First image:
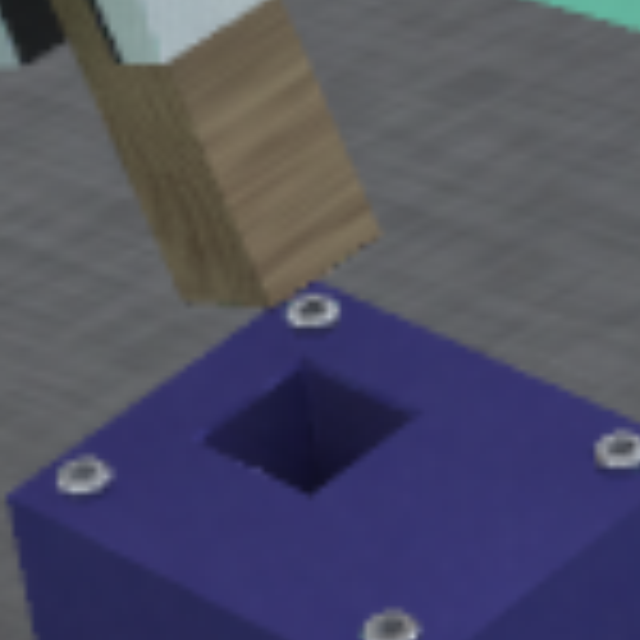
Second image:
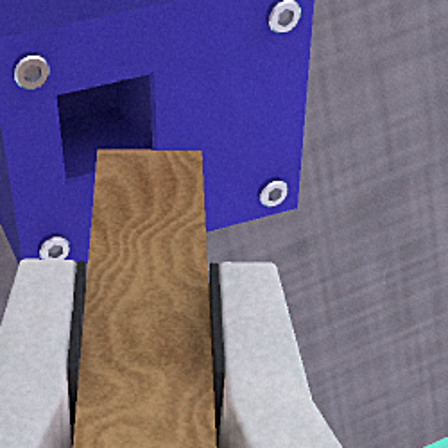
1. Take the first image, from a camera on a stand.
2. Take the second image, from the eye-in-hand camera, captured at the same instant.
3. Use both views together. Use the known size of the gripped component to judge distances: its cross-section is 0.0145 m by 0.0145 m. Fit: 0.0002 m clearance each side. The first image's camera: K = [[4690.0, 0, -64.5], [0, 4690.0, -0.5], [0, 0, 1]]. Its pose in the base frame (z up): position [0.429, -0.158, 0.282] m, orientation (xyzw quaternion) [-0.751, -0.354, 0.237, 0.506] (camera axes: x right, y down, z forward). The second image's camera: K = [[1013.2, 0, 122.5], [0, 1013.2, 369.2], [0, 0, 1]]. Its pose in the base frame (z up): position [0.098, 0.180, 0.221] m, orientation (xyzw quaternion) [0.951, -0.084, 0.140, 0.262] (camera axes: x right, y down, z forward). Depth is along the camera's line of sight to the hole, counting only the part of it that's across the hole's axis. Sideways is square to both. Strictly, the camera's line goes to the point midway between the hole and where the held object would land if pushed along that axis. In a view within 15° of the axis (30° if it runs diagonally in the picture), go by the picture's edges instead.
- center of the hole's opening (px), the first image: [306, 424]
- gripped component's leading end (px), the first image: [283, 271]
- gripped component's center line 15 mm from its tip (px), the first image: [223, 132]
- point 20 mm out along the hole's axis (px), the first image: [279, 256]
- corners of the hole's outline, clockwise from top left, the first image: [198, 436], [302, 361], [414, 412], [309, 490]
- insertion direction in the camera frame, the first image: [0.16, 0.85, 0.51]
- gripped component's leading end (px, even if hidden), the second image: [148, 191]
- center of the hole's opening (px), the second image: [107, 129]
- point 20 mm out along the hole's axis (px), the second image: [152, 198]
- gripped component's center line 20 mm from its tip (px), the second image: [147, 280]
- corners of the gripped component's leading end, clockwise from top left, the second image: [100, 150], [198, 151], [193, 229], [102, 228]
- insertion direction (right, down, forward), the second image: [-0.33, -0.65, 0.68]
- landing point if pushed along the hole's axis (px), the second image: [108, 129]
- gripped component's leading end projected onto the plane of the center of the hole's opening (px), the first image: [306, 424]

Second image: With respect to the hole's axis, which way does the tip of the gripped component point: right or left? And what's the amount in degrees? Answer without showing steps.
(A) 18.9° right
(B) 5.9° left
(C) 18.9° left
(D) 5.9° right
A

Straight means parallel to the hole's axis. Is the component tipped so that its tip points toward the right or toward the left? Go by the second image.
Its tip points toward the right.

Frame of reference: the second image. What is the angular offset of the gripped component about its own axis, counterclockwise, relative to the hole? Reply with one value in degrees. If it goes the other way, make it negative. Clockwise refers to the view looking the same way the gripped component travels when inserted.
-2.9
